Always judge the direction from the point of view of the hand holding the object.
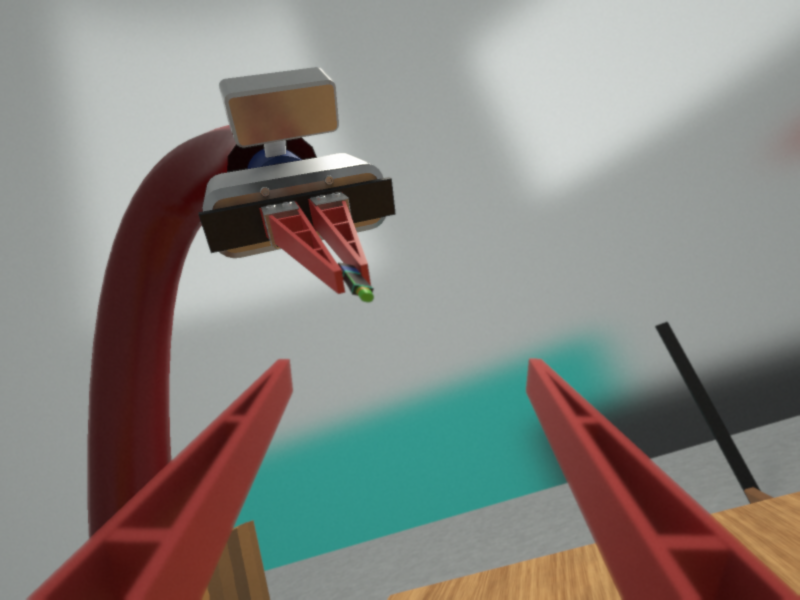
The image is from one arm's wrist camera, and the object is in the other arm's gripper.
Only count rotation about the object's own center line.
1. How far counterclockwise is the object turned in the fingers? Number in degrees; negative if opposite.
26
